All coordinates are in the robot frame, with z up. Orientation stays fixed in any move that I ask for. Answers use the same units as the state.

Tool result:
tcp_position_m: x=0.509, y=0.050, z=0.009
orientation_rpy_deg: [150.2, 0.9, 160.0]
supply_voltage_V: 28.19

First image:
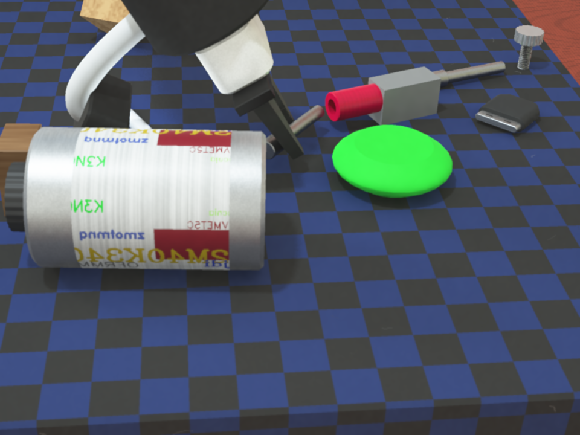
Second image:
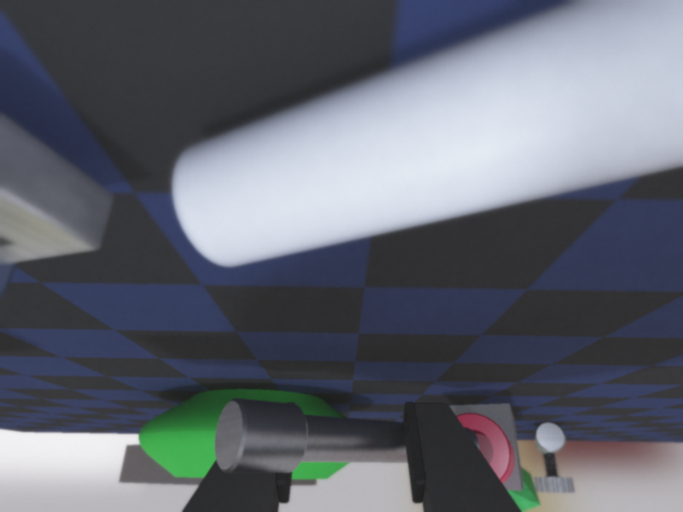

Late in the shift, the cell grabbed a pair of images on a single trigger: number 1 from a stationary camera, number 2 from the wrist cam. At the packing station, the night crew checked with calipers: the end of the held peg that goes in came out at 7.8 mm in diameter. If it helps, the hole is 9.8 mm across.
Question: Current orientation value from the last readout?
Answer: [150.2, 0.9, 160.0]

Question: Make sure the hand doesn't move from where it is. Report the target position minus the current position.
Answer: x=0.000, y=0.000, z=0.000
